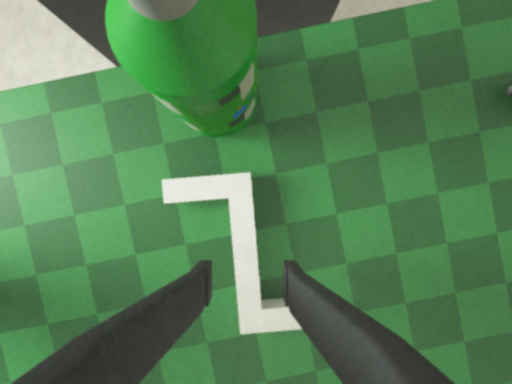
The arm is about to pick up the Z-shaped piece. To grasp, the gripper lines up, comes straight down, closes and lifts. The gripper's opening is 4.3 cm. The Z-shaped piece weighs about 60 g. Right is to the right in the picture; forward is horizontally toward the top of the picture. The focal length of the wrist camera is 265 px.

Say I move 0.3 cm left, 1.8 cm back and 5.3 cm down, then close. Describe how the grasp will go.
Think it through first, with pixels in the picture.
Open fingertips: (219, 276) and (272, 276)
Their height above the table: 0.6 cm
Way in: clear.
The fingers overlap it by 1.0 cm from their tips.
Width at the pads: 1.9 cm
Once gripped, the pads press on it head-on.
Weight: about 60 g
Center of mass: (245, 251), 2.1 cm horizontally from the middle of where it's gripped
The pads can hold that.
Answer: It's held firmly, and lifts cleanly.
